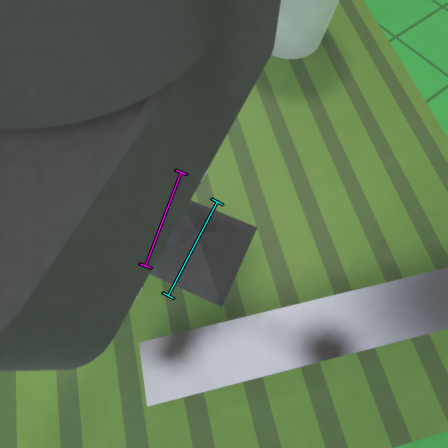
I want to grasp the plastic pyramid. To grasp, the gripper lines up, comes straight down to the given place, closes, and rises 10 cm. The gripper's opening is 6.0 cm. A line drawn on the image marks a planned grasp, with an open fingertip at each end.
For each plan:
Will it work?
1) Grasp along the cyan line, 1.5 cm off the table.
No.
